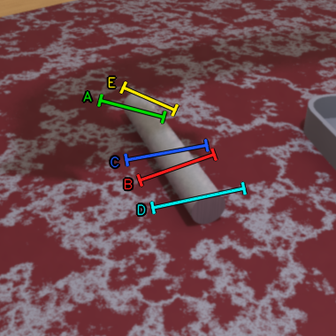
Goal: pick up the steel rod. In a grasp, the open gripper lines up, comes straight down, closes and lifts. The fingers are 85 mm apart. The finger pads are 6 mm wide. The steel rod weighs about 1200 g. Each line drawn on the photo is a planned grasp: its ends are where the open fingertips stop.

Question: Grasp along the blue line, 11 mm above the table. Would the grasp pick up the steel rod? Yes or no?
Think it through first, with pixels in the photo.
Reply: Open fingertips: (126, 160) and (206, 145)
Way in: clear.
The fingers overlap it by 20 mm from their tips.
Width at the pads: 30 mm
Once gripped, the pads press on it head-on.
Weight: about 1200 g
Center of mass: (166, 148), 1 mm horizontally from the middle of where it's gripped
The pads can hold that.
Answer: Yes
